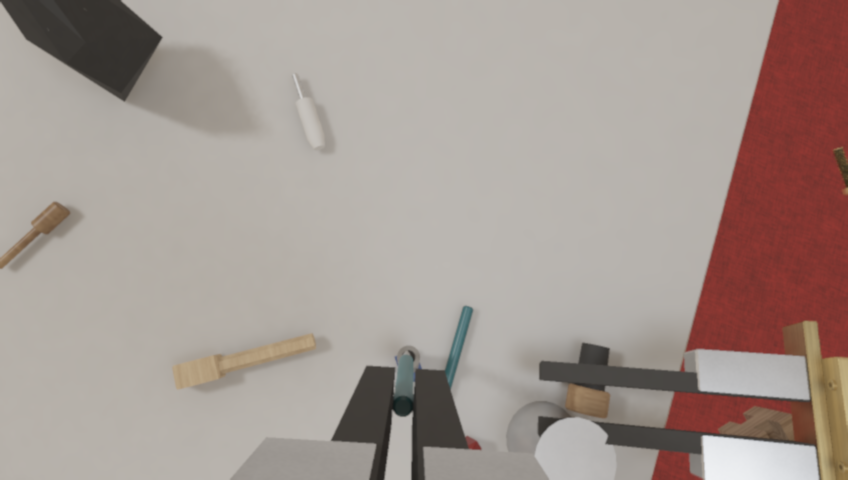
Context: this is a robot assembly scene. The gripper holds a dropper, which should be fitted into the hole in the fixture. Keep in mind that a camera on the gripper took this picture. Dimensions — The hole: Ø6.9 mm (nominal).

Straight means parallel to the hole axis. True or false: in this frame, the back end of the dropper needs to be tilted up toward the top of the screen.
True
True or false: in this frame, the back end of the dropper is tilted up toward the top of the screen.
False
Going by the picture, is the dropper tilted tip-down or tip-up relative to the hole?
tip-up
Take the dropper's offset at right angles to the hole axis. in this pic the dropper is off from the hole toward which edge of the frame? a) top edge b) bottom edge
a
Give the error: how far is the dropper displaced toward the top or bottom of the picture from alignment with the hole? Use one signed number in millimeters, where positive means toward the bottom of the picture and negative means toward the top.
-2 mm
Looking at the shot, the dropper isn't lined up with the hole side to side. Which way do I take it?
Right
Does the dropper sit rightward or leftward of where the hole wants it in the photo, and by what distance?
Leftward, 1 mm
